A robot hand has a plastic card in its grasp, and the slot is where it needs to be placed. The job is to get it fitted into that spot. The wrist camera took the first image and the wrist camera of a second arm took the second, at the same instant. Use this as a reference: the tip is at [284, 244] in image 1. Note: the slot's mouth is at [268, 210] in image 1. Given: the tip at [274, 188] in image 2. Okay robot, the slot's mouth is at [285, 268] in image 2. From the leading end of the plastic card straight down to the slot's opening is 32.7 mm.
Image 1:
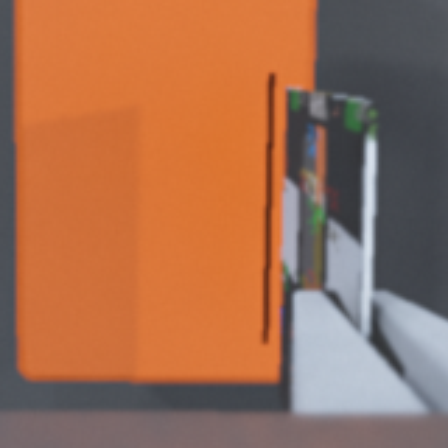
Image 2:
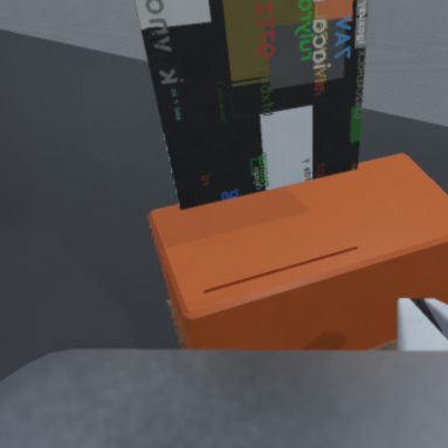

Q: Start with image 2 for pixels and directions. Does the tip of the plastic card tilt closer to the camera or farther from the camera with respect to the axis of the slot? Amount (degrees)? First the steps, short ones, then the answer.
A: If it were straight, the plastic card would be seen about 55° from end-on
It's seen about 55° from end-on
Its back end leans 55 - 55 = 0°
So: 0°

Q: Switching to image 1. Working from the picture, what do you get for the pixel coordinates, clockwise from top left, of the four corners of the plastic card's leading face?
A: [285, 95], [290, 95], [283, 388], [278, 388]

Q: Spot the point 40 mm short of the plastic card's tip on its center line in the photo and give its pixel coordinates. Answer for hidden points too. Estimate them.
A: [312, 284]

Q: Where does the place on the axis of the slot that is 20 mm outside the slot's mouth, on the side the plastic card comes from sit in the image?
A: [277, 223]

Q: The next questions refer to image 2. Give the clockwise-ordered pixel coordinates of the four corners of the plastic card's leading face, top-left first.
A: [184, 207], [352, 169], [353, 170], [185, 209]

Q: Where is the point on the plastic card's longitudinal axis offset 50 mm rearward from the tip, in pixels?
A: [262, 2]

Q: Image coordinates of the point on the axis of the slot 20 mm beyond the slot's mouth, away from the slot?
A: [282, 221]

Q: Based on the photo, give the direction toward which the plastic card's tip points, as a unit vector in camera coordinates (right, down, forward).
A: [-0.05, 0.71, 0.70]

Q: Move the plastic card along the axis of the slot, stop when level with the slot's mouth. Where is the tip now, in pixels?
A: [279, 270]

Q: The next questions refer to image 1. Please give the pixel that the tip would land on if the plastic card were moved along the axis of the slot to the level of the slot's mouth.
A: [268, 221]

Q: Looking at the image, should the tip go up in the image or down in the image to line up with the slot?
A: up

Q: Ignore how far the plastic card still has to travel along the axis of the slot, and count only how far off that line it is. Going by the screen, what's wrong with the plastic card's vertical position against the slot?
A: It's low
